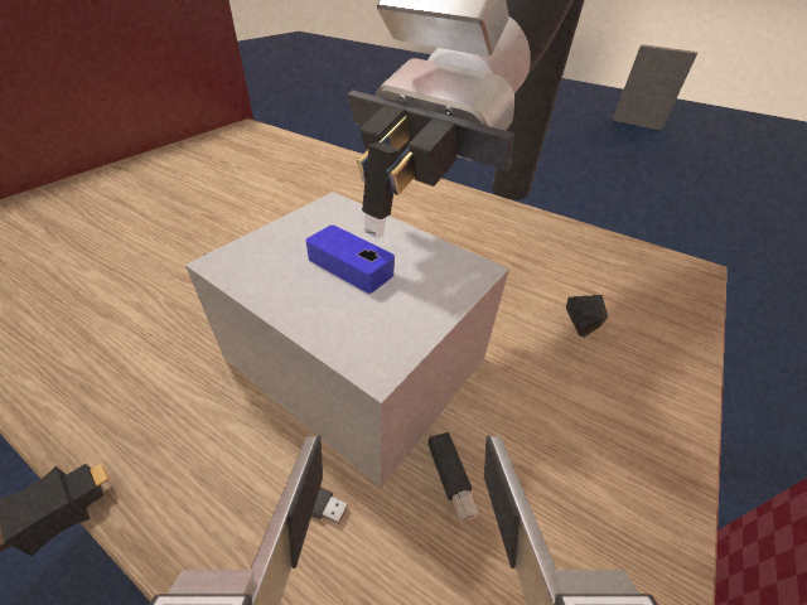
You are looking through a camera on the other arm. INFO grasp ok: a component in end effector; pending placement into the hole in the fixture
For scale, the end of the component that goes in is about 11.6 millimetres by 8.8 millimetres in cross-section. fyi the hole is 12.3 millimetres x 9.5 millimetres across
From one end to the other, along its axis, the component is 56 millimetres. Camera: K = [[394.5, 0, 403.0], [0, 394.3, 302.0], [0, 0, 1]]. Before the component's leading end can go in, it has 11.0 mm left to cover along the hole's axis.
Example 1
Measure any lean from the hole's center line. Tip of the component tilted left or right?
Left
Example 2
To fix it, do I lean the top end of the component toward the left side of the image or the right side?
Left side
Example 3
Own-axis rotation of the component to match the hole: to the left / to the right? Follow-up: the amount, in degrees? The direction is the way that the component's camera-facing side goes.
Can't tell exactly from this view: probably between 14° left and 14° right. I'd look again from closer, or from another side.
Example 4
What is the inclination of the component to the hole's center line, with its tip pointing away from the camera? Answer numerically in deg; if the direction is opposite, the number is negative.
-4
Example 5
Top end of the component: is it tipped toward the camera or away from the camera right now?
away
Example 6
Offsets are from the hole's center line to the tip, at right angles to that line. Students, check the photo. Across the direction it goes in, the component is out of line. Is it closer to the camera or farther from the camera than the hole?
Farther
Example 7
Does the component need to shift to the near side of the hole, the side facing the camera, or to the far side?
near
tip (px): (373, 234)
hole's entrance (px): (368, 255)
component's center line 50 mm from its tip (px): (383, 157)
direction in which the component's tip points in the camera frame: [-0.16, 0.78, 0.61]
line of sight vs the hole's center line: 54°
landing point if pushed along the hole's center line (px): (373, 248)
